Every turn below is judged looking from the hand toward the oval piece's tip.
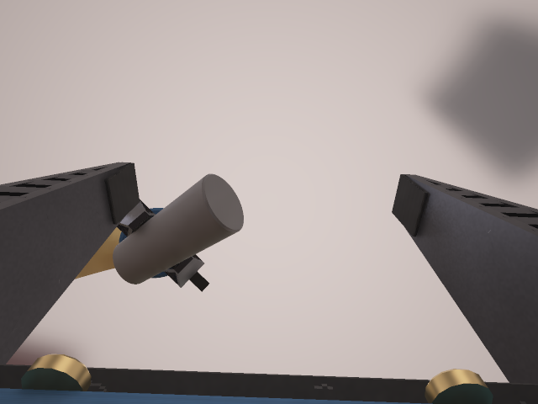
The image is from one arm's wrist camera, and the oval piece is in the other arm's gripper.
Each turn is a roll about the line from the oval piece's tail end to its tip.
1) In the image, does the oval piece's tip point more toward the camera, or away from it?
Toward
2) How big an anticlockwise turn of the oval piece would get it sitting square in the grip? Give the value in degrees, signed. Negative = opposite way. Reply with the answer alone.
-18
